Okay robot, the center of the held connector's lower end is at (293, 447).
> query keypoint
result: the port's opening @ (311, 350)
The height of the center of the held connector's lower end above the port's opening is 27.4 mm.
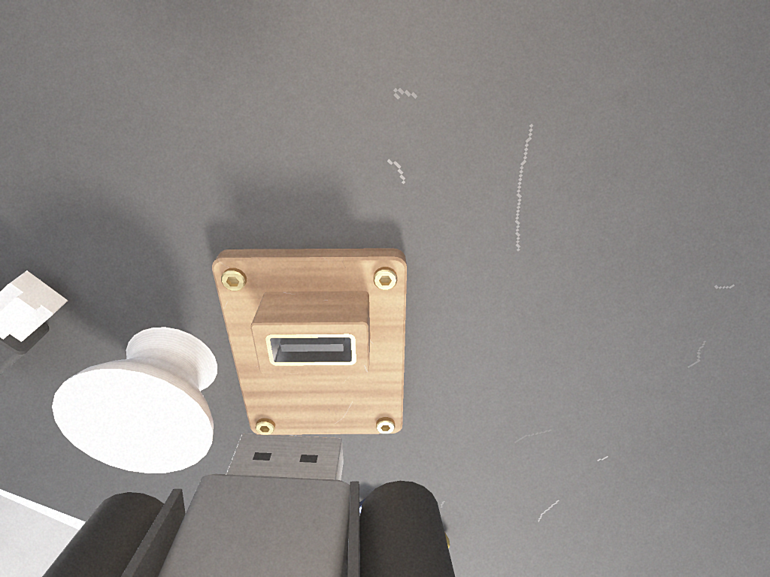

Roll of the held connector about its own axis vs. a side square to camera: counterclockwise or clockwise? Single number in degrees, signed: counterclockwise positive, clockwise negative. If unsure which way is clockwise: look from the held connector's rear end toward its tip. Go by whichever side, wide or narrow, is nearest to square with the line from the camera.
15
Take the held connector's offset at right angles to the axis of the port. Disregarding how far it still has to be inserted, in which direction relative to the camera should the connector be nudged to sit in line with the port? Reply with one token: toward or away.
toward
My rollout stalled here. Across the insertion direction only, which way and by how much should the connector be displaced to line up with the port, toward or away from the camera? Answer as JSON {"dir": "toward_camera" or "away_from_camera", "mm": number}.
{"dir": "toward_camera", "mm": 1.0}
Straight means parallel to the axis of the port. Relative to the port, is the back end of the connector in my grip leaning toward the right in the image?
No
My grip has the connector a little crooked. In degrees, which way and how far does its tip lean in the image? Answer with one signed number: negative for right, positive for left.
-3°
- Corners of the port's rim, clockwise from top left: (269, 337), (351, 337), (352, 361), (273, 362)
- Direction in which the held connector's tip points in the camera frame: [0.05, -0.53, 0.85]
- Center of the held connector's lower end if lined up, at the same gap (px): (292, 444)
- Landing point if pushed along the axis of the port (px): (312, 353)
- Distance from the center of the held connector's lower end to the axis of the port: 1.0 mm
